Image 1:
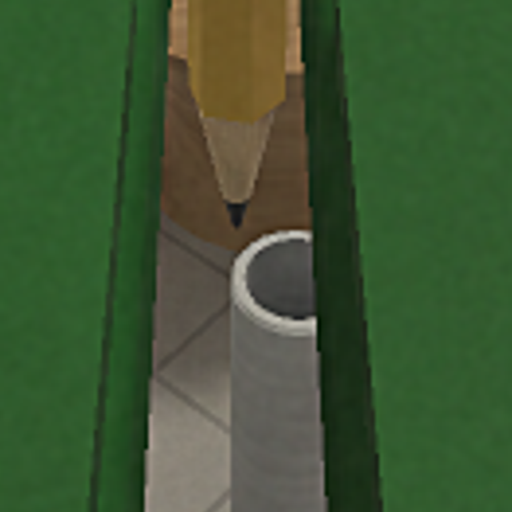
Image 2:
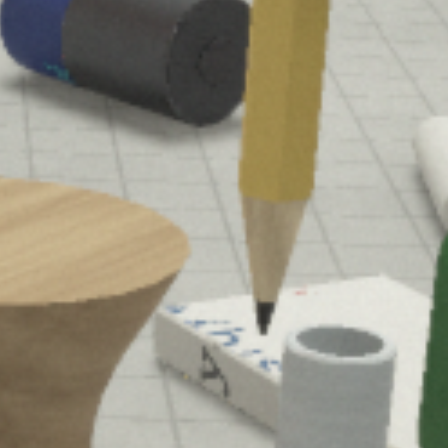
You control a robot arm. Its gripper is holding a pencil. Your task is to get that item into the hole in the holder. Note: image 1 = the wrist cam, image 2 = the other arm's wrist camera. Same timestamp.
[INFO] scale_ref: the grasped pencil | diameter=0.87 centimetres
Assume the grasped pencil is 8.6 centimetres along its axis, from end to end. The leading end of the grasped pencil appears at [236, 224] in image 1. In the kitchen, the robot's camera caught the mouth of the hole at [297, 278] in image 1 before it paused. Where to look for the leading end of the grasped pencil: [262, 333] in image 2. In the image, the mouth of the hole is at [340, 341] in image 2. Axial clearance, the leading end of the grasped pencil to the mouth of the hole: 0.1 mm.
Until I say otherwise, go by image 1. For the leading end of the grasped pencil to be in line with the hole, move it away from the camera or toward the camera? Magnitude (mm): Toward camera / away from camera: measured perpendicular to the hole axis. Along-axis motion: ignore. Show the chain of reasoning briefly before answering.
Image 1: leading end at [236, 224], hole at [297, 278]
Image 2: leading end at [262, 333], hole at [340, 341]
Let g be the gap along the axis, d the offset away from image 1's camera, and s the offset to the right in image 1
s ≈ -5.6 mm
In image 1 it looks 4.5 mm out along the axis: 0.68 g + 0.73 d + 0.02 s = 4.5
In image 2 it looks 0.0 mm out along the axis: 0.94 g + 0.22 d + 0.25 s = 0.0
Solving: g = 0.0 mm, d = 6.3 mm
Final answer: Toward, 6.3 mm
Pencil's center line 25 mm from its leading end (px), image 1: [236, 8]
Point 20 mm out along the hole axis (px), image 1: [301, 105]
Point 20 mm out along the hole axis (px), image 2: [358, 159]
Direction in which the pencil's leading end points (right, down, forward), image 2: [-0.03, 0.94, 0.35]
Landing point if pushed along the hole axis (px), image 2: [262, 334]
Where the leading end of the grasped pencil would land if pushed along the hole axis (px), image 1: [236, 225]
